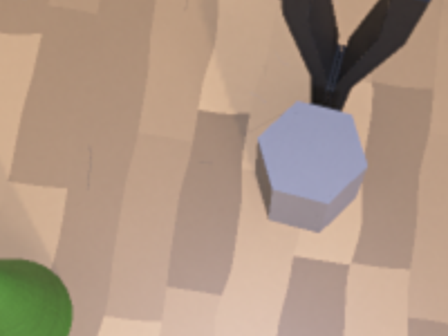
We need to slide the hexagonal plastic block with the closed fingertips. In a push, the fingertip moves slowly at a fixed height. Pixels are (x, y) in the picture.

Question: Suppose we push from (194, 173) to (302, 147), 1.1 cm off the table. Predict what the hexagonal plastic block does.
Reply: It slides, and turns clockwise by about 40° (seen from above).
